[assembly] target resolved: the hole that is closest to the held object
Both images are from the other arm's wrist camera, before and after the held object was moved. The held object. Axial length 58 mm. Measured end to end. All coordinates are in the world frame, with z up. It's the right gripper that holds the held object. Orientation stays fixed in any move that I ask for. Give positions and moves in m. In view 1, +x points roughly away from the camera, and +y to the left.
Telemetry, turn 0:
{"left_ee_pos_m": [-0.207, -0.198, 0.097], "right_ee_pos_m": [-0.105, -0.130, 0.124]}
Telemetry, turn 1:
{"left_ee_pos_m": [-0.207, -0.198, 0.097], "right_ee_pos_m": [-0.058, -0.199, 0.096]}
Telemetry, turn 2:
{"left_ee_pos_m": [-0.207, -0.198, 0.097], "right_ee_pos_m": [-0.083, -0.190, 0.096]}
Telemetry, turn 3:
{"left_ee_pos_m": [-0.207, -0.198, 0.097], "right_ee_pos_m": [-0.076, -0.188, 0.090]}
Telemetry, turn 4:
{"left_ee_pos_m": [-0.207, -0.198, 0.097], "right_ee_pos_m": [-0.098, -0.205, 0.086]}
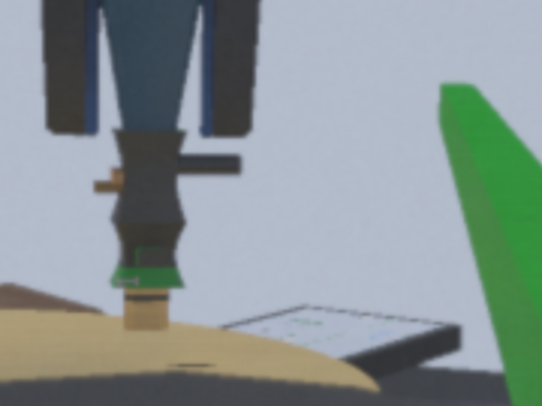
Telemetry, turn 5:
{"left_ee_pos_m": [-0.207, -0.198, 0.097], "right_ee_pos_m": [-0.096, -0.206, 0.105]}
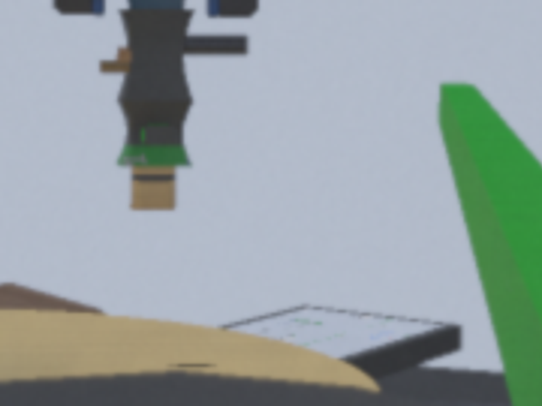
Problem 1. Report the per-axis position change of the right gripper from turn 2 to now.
[-0.013, -0.016, 0.009]
